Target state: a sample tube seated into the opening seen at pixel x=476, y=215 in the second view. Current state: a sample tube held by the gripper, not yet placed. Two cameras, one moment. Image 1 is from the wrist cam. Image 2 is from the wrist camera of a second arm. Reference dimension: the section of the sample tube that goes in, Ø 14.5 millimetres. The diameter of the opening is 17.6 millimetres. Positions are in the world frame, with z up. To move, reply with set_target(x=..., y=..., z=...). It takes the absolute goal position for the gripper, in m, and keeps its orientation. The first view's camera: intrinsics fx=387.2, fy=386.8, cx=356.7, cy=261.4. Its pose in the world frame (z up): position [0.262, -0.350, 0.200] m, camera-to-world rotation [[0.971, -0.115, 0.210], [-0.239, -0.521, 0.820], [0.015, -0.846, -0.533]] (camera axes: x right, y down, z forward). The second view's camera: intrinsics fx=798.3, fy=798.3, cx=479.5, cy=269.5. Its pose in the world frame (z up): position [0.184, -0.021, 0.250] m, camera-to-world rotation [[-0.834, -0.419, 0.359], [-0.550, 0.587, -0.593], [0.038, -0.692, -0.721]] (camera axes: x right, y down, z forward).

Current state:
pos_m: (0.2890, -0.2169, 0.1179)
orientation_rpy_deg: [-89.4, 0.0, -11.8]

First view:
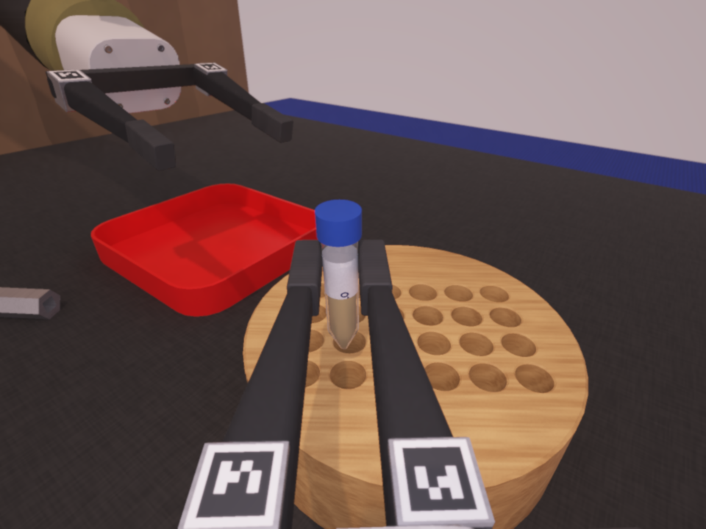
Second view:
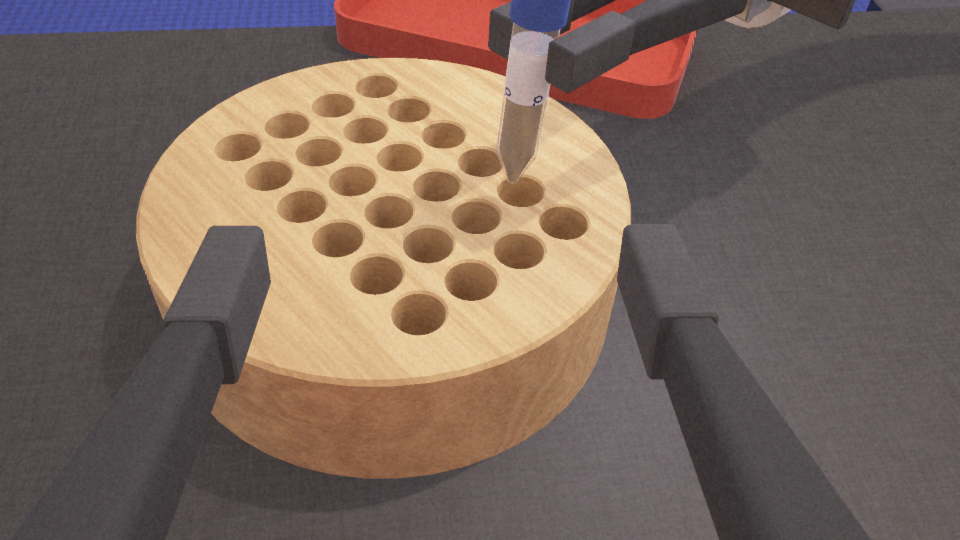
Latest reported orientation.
[-89.4, 0.0, -11.8]

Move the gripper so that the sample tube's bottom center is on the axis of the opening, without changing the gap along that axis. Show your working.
Now at (0.2890, -0.2169, 0.1179)
Move by (0.0059, 0.0138, 0.0000)
x: 0.2890 + 0.0059 = 0.2949
y: -0.2169 + 0.0138 = -0.2031
z: 0.1179 + 0.0000 = 0.1179
Final answer: set_target(x=0.2949, y=-0.2031, z=0.1179)
